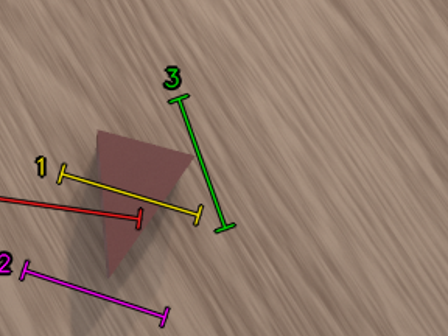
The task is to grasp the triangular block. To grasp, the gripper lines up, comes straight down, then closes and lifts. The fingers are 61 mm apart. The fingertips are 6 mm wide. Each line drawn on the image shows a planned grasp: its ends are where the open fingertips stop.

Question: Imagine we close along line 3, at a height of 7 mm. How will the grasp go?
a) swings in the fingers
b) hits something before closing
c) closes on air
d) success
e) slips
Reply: c
